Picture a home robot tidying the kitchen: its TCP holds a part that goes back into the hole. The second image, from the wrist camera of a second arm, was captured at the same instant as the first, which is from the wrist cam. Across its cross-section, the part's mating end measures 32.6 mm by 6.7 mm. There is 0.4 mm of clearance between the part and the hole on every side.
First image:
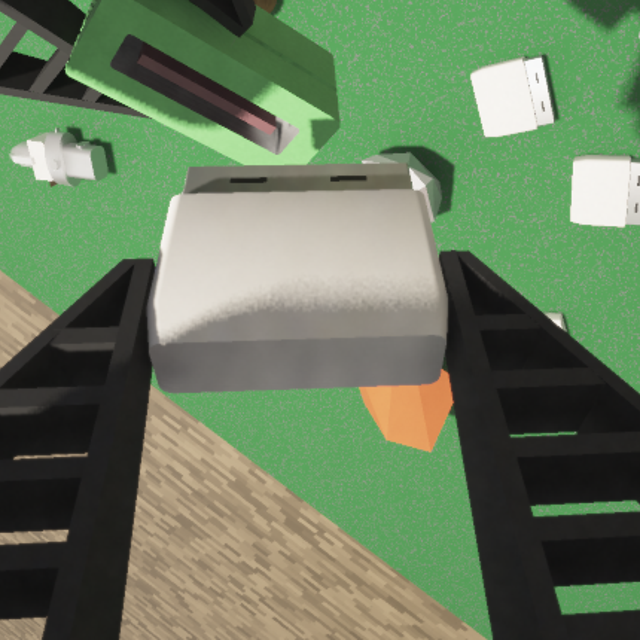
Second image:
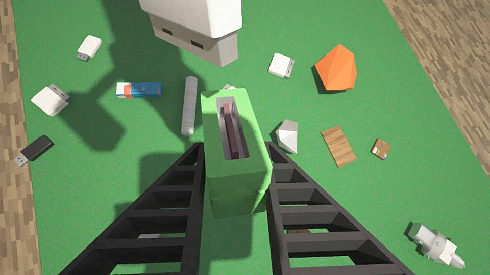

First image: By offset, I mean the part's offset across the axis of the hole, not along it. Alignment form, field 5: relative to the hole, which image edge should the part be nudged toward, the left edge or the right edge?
Left edge
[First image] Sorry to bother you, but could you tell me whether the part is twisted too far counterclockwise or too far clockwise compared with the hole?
Counterclockwise
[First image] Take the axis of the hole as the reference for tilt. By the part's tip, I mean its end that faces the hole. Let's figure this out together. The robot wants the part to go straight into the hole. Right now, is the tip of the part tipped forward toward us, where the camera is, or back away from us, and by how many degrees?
Back away from us, 5 degrees.
